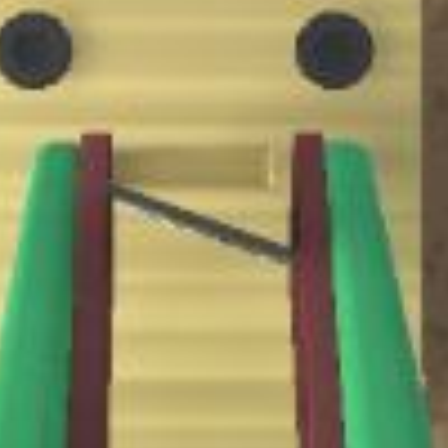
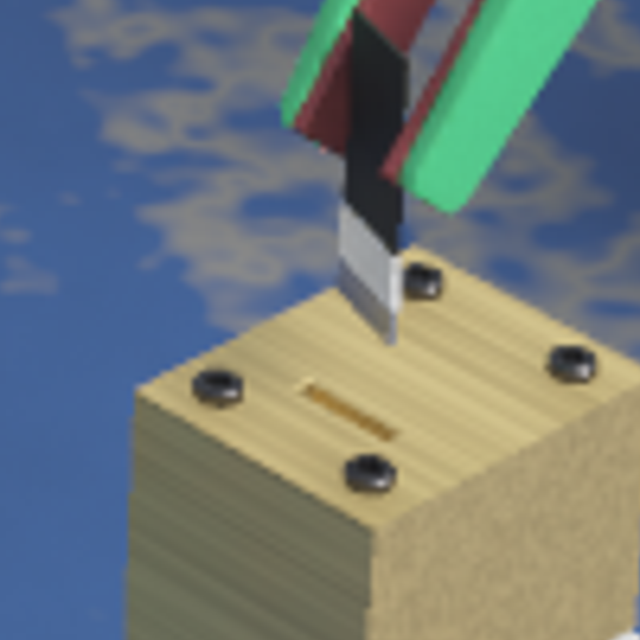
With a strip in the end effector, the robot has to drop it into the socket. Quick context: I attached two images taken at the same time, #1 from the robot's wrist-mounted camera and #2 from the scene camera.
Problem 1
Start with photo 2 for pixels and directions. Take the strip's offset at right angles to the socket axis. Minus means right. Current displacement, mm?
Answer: -1.2 mm
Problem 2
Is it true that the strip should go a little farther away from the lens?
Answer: No
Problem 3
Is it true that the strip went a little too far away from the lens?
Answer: Yes
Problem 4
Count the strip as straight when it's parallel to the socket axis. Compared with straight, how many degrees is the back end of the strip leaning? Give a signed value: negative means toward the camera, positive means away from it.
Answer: -2°
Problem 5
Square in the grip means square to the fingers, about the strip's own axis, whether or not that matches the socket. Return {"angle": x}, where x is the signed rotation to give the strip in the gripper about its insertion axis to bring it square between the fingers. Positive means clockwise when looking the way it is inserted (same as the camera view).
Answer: {"angle": -20}
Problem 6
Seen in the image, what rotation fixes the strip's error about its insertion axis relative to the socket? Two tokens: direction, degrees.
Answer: anticlockwise 20
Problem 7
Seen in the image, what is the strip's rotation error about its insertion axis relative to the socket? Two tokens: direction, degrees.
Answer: clockwise 20
